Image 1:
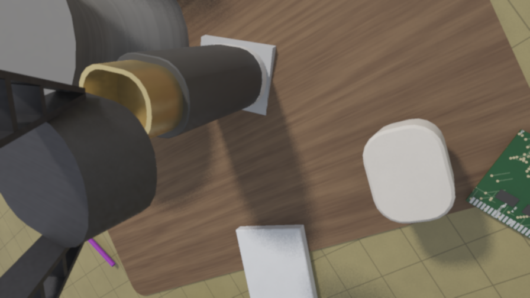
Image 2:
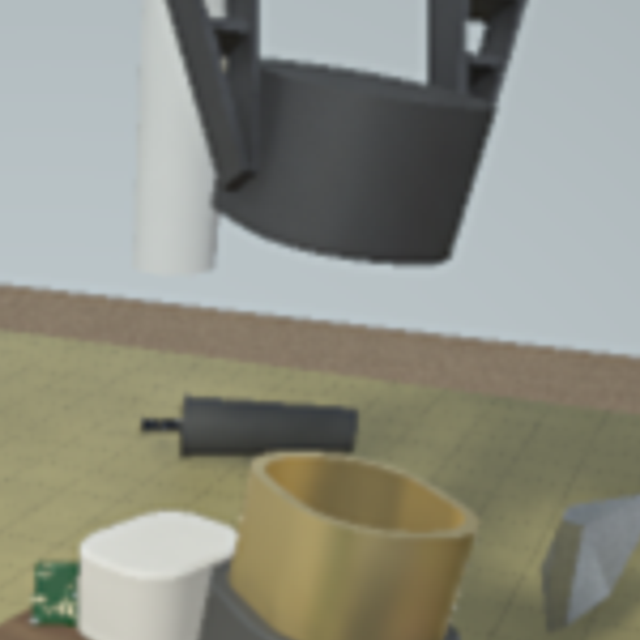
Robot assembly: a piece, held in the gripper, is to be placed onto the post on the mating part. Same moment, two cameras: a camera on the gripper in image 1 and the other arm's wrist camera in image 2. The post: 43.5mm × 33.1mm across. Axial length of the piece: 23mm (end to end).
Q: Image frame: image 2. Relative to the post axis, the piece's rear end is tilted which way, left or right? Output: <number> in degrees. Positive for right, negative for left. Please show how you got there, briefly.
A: Leading end at (326, 230)
20 mm back along its center line: (358, 101)
If it were straight, that would be at (354, 100)
The difference has a component of 4.4 px right
At about 5.97 px/mm, that's 4.4 / 5.97 = 0.7 mm
Its rear end leans asin(0.7 / 20) = 2° that way, so its leading end points left
Answer: 2

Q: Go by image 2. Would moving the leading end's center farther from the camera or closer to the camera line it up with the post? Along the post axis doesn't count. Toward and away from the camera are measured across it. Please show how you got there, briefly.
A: Image 2: leading end at (326, 230), post at (361, 491)
Image 1: leading end at (104, 152), post at (113, 104)
Let g be the gap along the axis, d the offset away from image 2's camera, and s the offset to the right in image 2
s ≈ -16.2 mm
In image 2 it looks 42.8 mm out along the axis: 0.96 g + 0.27 d + 0.01 s = 42.8
In image 1 it looks 14.2 mm across the axis (down is positive): 0.79 d + 0.62 s = 14.2
Solving: g = 36.1 mm, d = 30.7 mm
Answer: closer

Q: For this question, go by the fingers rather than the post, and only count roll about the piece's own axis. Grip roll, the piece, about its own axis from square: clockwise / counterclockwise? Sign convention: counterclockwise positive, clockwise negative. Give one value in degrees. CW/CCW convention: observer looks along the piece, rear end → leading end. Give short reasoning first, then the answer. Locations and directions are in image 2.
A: Across its leading end, its midline runs from (230, 222) to (417, 237)
Square in the fingers, that would run from (230, 222) to (417, 237)
So it's rolled about 0°
Answer: 0

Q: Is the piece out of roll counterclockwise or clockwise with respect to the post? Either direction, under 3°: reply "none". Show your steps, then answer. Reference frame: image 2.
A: Across its leading end, its midline runs from (230, 222) to (417, 237)
Matched to the post, that would run from (230, 222) to (417, 237)
So it's rolled about 0°
Answer: none

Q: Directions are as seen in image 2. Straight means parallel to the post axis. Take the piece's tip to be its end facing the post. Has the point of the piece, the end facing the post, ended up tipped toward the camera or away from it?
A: Away from it
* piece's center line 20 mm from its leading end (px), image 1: (42, 172)
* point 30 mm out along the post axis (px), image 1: (49, 120)
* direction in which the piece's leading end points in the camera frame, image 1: [0.51, -0.27, 0.81]
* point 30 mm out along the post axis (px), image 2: (409, 306)
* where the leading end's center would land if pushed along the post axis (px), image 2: (283, 432)
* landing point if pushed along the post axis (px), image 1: (176, 126)
